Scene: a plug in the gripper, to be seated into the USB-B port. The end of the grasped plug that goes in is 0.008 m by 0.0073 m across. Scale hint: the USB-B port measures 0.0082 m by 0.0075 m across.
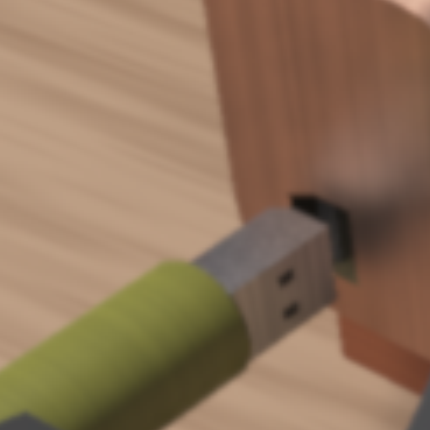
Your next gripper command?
It's lined up and straight, so guide it straight in.

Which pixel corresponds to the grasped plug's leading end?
[304, 247]

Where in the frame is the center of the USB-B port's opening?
[322, 234]

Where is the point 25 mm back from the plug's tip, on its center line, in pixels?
[92, 394]

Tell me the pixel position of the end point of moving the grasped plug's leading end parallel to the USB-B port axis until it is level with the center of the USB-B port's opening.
[322, 234]

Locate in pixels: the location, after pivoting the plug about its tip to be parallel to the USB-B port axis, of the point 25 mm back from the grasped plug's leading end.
[92, 394]

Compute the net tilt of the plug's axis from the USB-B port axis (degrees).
0°
